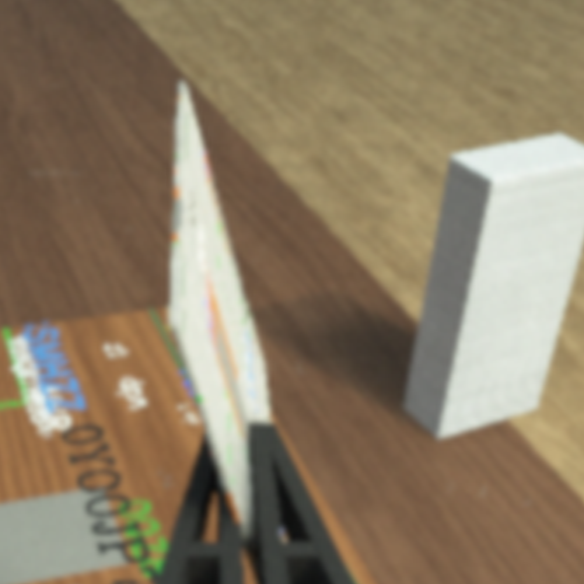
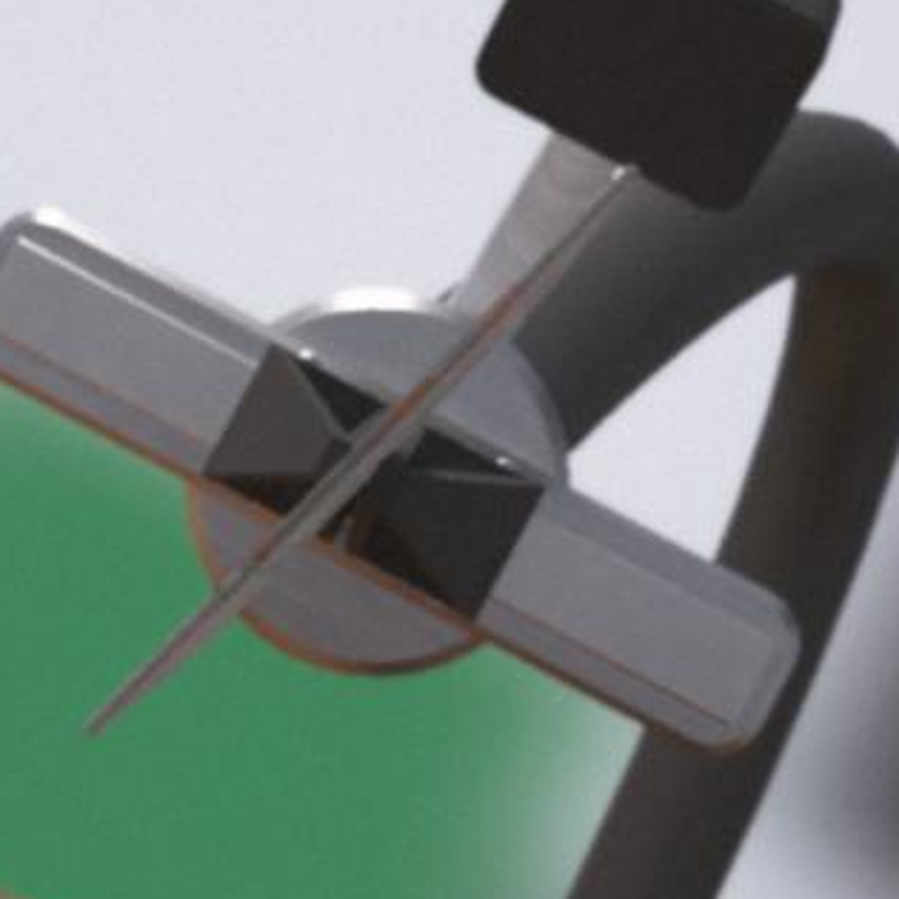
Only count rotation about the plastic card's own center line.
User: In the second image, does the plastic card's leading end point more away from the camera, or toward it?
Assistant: toward
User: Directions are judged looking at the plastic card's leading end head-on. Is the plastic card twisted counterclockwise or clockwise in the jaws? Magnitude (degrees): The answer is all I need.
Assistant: 16 degrees clockwise
